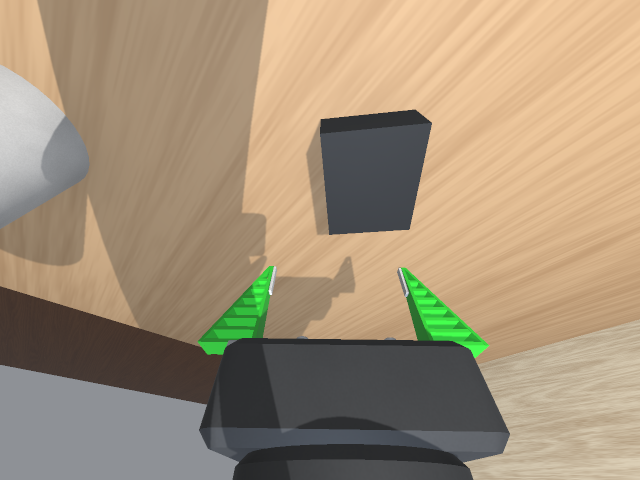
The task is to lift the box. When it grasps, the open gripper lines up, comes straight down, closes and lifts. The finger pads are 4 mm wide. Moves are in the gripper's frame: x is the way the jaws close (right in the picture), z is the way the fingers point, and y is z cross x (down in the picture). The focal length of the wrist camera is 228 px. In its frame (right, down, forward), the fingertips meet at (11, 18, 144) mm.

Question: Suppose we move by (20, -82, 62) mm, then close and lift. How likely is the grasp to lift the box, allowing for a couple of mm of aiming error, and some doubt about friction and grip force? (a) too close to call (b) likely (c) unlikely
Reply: c
